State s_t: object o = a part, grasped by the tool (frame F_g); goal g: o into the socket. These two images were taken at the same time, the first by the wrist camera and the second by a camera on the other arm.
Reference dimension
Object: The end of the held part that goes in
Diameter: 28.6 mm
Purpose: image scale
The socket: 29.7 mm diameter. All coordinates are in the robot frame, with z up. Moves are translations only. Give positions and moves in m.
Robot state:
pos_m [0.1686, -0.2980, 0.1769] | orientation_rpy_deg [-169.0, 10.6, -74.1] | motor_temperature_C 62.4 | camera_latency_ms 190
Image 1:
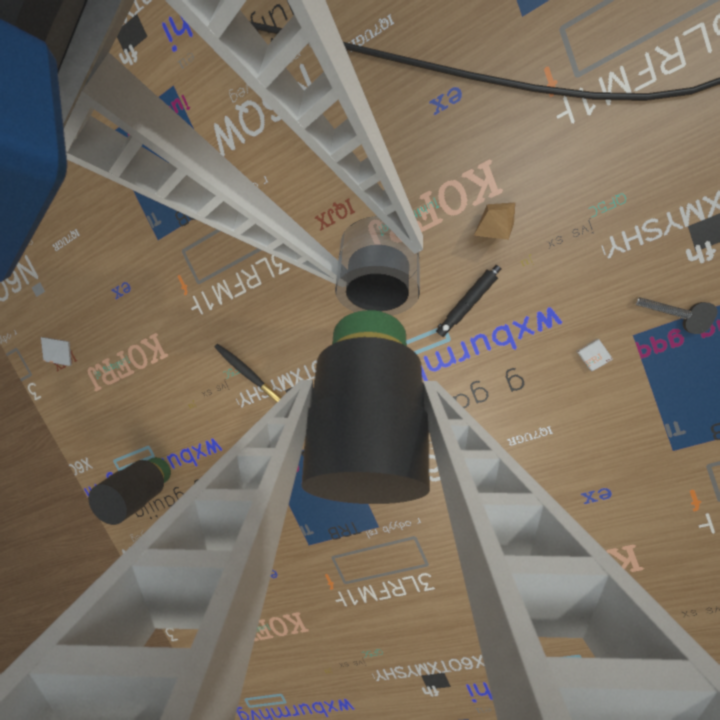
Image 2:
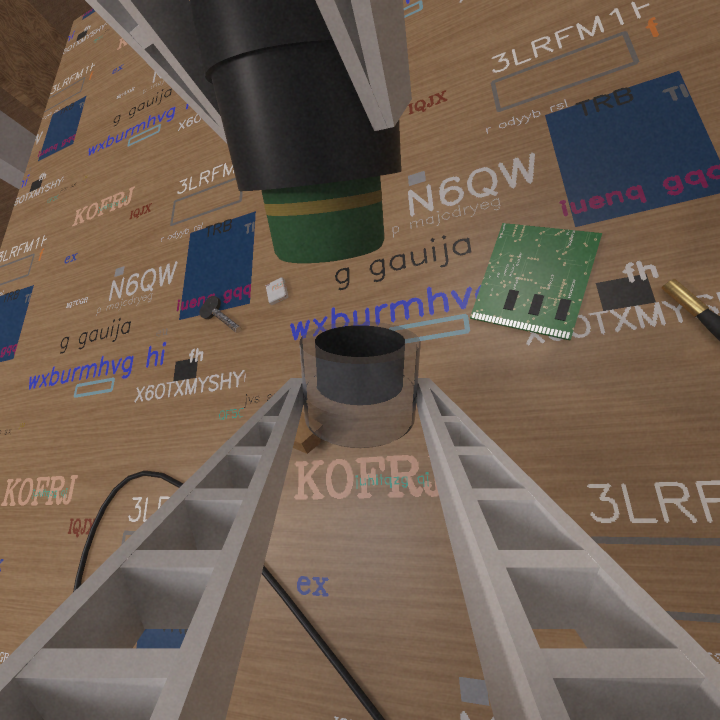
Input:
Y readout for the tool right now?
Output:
-0.2980
